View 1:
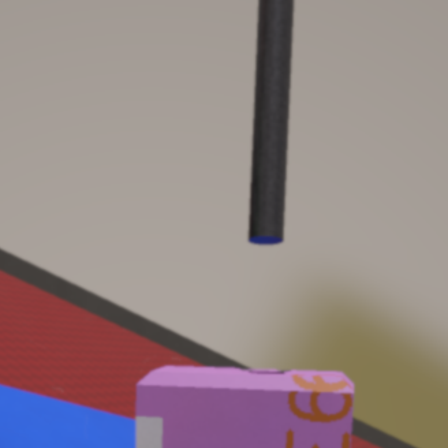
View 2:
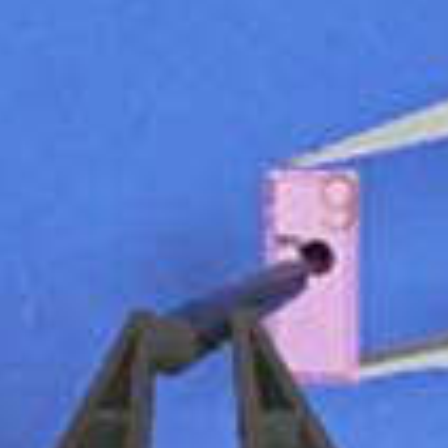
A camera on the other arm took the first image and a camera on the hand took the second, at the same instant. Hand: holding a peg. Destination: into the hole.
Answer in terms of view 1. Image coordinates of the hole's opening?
(266, 372)

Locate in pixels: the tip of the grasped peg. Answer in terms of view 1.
(265, 240)

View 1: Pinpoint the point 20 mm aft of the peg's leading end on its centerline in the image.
(270, 132)

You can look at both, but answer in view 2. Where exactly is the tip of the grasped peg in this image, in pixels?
(289, 279)

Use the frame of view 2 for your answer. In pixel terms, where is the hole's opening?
(316, 258)

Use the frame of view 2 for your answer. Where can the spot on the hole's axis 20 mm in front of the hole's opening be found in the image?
(315, 267)

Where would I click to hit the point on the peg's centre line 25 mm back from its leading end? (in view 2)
(255, 298)

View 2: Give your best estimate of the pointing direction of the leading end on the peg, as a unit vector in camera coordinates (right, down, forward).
[0.34, 0.05, 0.94]

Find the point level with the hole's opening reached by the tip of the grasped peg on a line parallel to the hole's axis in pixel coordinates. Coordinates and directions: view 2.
(292, 266)

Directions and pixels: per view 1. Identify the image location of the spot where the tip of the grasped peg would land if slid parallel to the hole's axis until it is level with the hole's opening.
(260, 370)

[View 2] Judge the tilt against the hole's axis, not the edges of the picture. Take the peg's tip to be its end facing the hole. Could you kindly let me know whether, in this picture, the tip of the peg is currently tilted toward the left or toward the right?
The tip is tilted toward the right.

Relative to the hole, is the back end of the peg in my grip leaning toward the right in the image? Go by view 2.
No

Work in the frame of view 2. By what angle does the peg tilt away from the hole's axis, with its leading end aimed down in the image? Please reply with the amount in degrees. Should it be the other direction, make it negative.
-1

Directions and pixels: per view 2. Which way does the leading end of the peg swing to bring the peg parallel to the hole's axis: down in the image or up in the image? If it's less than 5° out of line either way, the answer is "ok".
ok

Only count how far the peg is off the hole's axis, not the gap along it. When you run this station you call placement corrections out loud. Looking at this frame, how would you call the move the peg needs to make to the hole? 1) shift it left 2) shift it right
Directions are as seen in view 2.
2

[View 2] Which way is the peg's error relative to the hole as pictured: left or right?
Left

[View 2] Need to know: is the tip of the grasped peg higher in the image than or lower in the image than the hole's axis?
lower
